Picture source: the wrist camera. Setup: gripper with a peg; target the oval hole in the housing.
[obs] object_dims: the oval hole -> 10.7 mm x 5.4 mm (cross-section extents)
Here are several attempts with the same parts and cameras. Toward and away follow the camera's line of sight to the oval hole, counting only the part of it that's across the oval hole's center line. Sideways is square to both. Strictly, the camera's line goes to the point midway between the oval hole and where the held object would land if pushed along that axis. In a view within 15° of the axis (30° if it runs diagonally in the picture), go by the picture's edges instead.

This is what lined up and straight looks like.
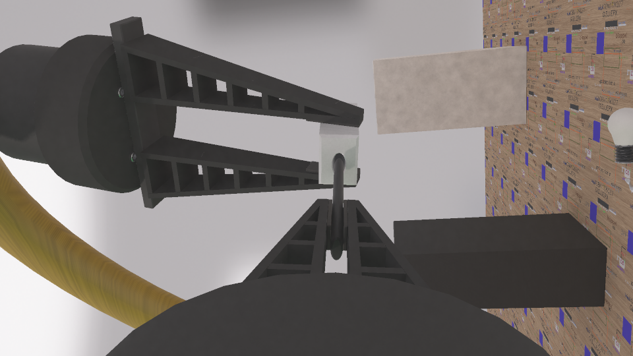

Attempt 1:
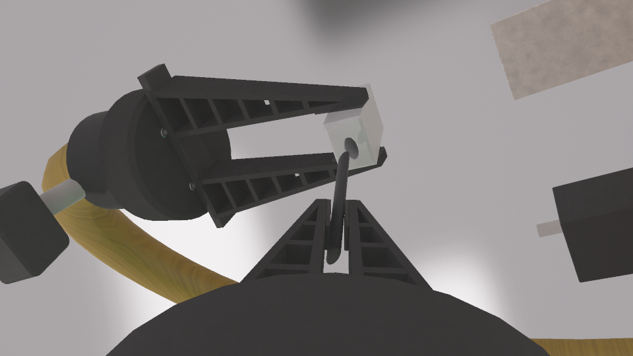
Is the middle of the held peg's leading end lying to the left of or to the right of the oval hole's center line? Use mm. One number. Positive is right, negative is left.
-1.9
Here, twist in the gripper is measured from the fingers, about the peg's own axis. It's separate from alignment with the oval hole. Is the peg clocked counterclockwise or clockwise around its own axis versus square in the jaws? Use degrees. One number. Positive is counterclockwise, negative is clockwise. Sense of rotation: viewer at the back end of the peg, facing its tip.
-18.0
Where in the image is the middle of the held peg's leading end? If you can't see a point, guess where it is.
[343, 159]
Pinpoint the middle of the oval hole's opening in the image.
[351, 148]
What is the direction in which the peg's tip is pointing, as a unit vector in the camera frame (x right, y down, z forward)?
[0.10, -0.59, 0.80]

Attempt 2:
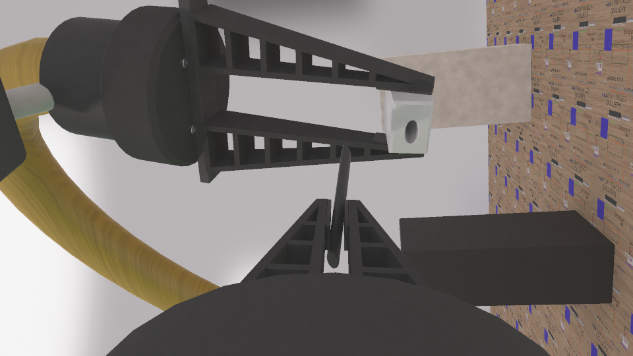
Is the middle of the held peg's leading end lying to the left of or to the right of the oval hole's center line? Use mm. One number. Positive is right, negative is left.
-28.0
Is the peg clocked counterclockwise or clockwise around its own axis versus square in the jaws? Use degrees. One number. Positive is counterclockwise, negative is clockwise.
+6.1
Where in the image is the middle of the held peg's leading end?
[346, 154]
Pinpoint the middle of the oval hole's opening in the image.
[411, 132]
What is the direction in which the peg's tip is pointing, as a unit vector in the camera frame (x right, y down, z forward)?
[0.12, -0.65, 0.75]

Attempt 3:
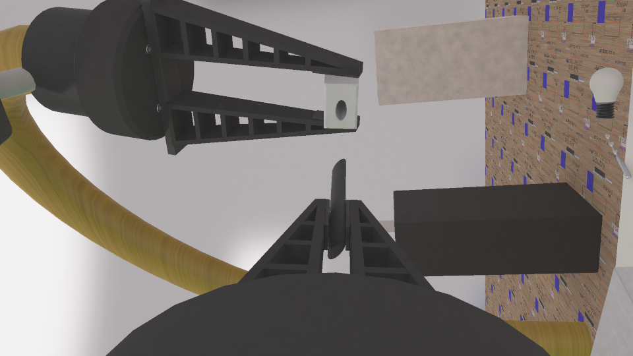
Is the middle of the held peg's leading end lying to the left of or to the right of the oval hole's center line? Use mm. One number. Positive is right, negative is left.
-0.4
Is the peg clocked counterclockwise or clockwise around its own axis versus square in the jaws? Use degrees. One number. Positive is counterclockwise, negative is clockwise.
-29.3
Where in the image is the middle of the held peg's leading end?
[339, 166]
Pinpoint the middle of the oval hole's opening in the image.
[341, 110]
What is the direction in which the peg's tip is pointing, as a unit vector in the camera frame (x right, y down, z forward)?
[0.05, -0.50, 0.87]

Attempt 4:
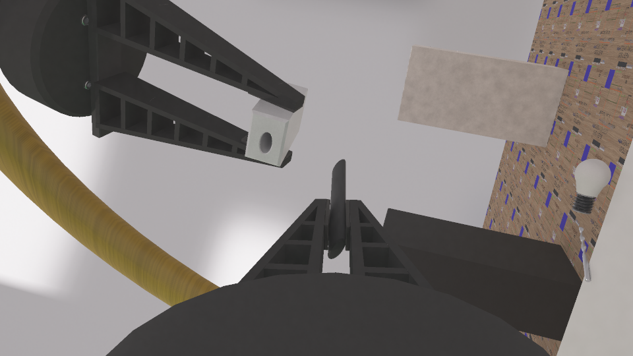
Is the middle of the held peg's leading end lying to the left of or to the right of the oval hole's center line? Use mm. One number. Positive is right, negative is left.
+32.8
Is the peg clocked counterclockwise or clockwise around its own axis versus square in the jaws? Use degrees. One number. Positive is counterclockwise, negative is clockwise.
-27.7
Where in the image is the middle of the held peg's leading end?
[338, 167]
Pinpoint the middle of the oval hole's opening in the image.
[265, 143]
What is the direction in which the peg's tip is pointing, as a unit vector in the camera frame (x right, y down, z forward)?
[0.05, -0.49, 0.87]

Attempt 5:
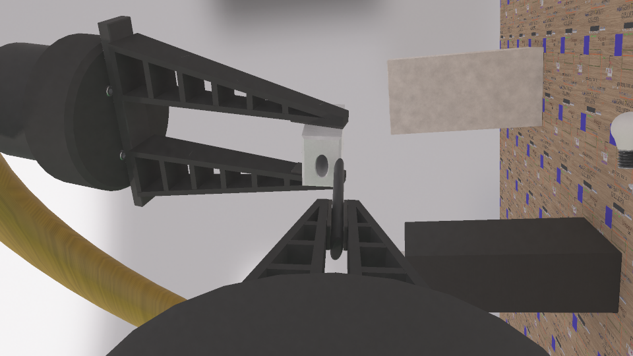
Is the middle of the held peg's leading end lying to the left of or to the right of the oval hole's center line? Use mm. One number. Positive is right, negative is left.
+7.2
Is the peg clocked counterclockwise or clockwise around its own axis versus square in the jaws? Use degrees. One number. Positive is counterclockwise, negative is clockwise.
-6.8
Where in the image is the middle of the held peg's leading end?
[338, 167]
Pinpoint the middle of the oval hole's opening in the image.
[321, 166]
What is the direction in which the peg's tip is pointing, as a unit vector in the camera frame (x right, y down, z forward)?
[0.05, -0.49, 0.87]

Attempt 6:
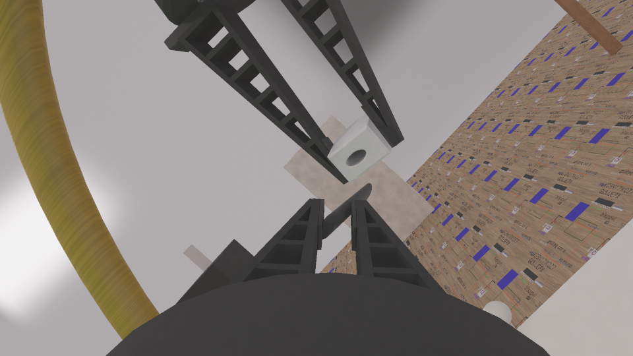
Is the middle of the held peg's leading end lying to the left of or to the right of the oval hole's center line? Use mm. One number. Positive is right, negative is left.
+8.2
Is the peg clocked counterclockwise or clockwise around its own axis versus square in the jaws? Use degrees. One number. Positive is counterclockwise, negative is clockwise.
-23.2
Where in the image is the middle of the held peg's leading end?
[365, 192]
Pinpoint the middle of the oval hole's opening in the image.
[356, 158]
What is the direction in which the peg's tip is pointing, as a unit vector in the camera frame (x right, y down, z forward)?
[0.31, -0.17, 0.93]

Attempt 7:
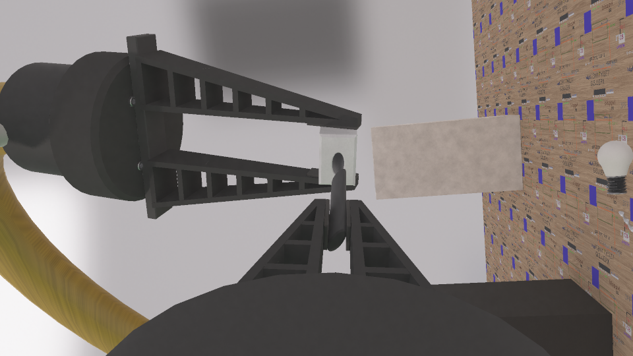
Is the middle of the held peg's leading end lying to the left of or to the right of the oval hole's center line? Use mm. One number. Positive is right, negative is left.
+0.5
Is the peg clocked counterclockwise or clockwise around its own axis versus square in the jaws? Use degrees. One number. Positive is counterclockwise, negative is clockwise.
-31.7
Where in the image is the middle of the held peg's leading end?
[338, 177]
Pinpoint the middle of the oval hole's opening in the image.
[338, 164]
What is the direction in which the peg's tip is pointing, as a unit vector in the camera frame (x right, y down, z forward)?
[0.05, -0.36, 0.93]
